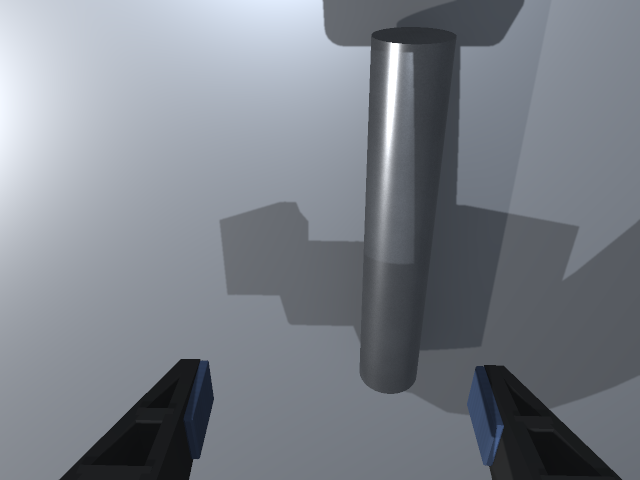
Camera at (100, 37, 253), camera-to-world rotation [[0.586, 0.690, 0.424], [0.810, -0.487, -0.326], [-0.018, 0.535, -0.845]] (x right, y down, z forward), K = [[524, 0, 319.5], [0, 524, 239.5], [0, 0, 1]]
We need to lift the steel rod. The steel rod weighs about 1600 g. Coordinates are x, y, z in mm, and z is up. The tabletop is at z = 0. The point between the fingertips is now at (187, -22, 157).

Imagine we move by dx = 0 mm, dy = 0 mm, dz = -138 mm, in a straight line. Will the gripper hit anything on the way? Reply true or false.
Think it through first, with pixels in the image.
Path of the gripper's tip: (340, 382) to (336, 164)
Height above the table: 157 mm to 19 mm
After 121 mm, a finger hits the steel rod at (410, 194).
Answer: true
